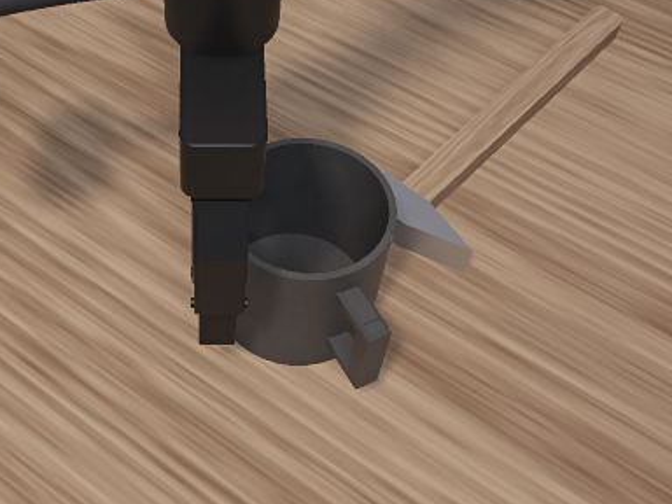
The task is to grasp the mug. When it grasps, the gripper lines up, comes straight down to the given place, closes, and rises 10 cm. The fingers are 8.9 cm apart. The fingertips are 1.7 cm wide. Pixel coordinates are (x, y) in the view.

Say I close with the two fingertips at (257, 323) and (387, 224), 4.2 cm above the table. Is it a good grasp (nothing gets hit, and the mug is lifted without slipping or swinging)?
Yes.
